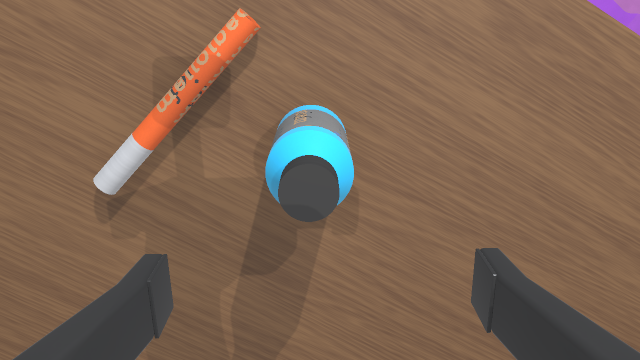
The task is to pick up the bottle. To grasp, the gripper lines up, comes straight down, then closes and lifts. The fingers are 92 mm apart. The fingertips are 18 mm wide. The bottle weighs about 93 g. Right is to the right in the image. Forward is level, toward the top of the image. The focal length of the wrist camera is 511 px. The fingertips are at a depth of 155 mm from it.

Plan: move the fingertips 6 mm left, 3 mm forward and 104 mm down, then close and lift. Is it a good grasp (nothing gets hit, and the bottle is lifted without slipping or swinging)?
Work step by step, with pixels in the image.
Open fingertips: [215, 169] and [401, 165]
Their height above the table: 73 mm
Way in: clear.
The fingers overlap it by 25 mm from their tips.
Width at the pads: 38 mm
Once gripped, the pads press on it about 35° from head-on.
Weight: about 93 g
Center of mass: [310, 159], 5 mm horizontally from the middle of where it's gripped
The pads can hold that.
Answer: Yes.
